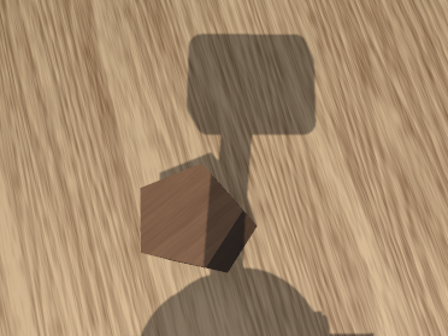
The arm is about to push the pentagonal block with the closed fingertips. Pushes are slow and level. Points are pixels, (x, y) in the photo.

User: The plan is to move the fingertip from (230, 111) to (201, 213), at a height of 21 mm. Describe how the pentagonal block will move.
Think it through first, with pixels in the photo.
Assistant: In the photo, it goes mostly down.
The center of mass is at (199, 223).
The push's line passes through the center of mass.
Pushing down, through the center of mass, slides it with almost no turn.
Answer: It slides along with almost no turn.
